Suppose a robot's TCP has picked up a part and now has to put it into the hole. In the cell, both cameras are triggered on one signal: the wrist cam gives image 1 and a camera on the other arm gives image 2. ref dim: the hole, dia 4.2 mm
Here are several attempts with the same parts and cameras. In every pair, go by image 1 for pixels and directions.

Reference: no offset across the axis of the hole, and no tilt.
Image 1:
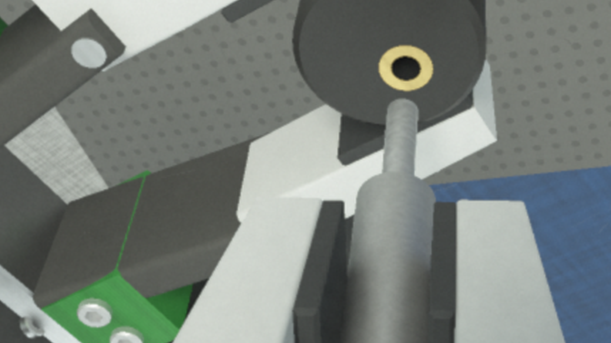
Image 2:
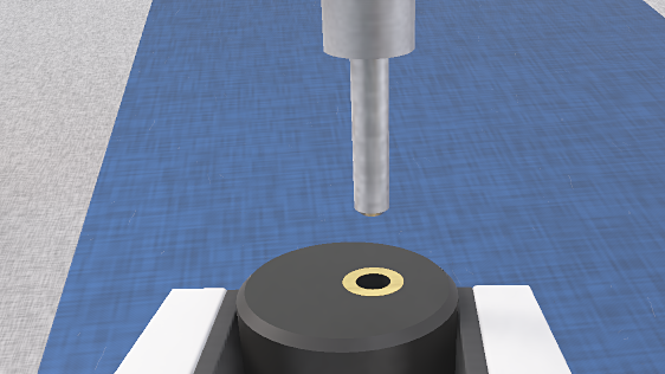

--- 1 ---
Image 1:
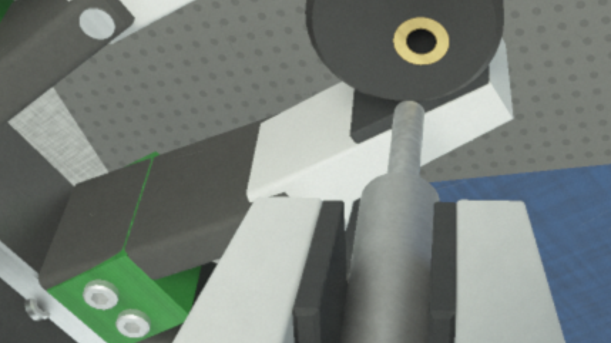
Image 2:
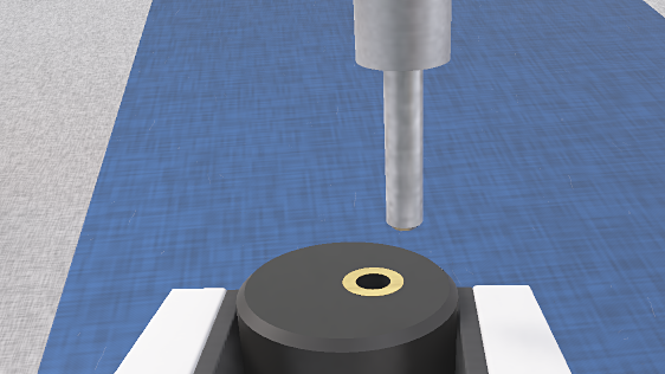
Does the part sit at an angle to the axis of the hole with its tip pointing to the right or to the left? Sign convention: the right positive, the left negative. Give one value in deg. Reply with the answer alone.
1
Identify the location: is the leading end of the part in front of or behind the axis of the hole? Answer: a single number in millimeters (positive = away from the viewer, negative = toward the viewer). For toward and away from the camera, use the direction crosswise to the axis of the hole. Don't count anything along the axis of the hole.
5.0
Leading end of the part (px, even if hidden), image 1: (409, 110)
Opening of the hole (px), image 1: (421, 41)

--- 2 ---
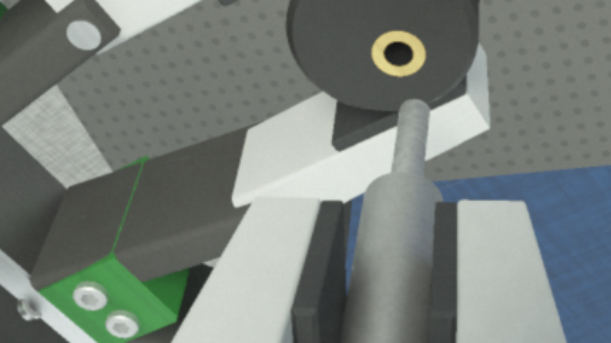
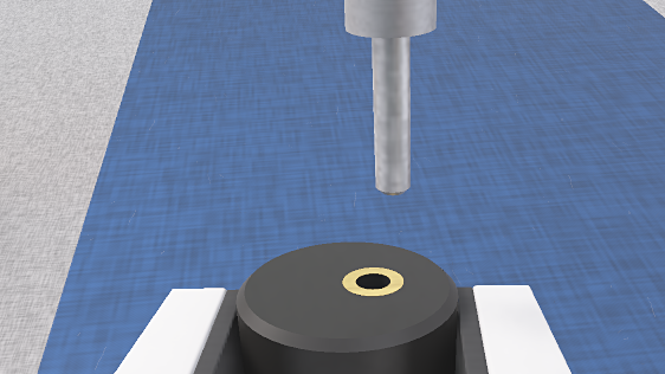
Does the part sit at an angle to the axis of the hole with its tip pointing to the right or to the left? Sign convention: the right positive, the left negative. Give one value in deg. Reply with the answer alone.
1
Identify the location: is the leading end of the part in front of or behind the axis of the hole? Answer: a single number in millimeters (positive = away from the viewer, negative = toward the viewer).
0.9
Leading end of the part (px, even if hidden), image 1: (415, 108)
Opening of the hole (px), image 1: (398, 53)

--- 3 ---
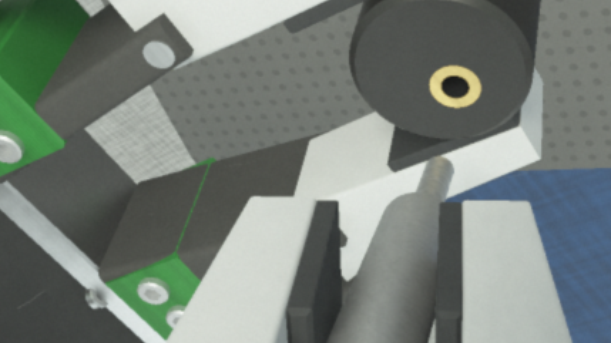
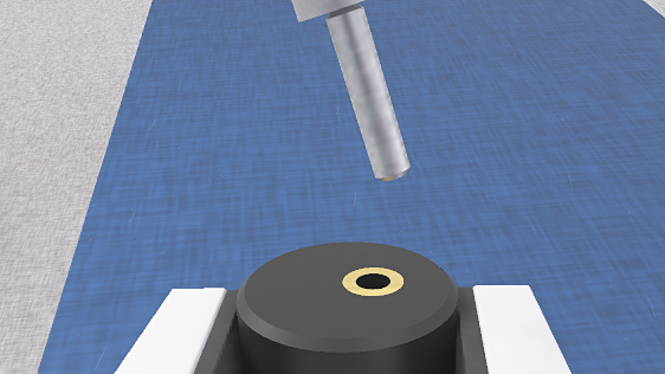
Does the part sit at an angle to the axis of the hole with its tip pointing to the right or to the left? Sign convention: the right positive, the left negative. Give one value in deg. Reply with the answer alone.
4
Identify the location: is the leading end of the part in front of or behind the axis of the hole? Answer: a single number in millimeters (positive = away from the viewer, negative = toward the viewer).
3.2
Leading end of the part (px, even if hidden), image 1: (440, 167)
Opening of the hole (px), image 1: (455, 86)

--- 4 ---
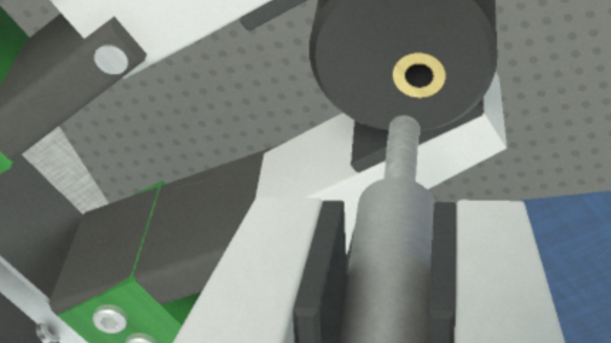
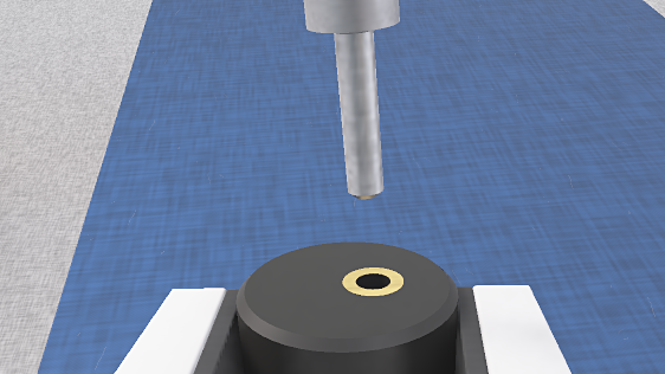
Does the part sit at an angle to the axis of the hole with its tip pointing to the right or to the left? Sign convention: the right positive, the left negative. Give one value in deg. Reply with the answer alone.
0
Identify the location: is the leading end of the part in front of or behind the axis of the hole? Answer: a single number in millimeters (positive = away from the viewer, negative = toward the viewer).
0.3
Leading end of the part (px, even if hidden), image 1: (404, 125)
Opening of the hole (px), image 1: (419, 75)
